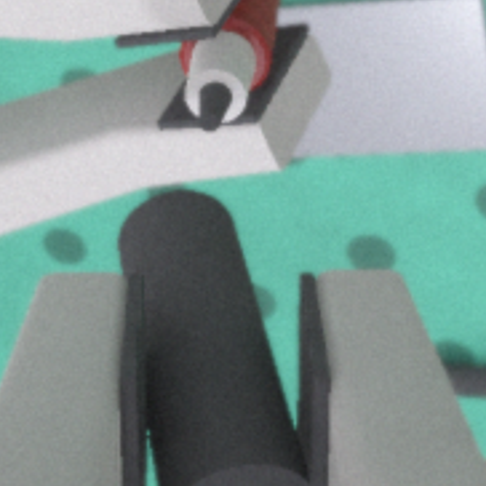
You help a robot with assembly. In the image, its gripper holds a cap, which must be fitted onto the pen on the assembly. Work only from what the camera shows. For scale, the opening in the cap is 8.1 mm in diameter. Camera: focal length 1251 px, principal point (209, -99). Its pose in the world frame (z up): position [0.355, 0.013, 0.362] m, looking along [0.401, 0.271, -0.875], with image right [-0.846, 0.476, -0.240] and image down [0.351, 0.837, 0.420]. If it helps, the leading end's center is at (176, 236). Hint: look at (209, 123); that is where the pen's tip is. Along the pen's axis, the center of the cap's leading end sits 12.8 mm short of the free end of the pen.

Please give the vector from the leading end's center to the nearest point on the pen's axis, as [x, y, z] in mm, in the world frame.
[-4.0, -3.7, -0.5]
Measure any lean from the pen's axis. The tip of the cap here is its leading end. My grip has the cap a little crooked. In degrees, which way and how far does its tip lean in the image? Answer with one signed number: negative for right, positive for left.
17.4°
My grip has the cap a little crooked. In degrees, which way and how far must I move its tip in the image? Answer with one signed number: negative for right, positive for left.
-17.4°
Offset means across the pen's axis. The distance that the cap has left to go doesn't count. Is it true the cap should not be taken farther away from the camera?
Yes
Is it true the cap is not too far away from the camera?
No
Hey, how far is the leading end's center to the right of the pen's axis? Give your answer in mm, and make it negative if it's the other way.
-1
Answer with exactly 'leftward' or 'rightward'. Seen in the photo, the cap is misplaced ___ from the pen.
leftward
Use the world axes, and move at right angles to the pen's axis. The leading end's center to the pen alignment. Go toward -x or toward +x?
-x
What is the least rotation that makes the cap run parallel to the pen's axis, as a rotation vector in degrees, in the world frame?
[11, 14, 1]
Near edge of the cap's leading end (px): (187, 187)
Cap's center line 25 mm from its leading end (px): (222, 436)
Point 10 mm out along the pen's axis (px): (196, 177)
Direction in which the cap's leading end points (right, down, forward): [-0.17, -0.42, 0.89]
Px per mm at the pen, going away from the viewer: 7.9
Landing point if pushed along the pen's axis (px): (193, 163)
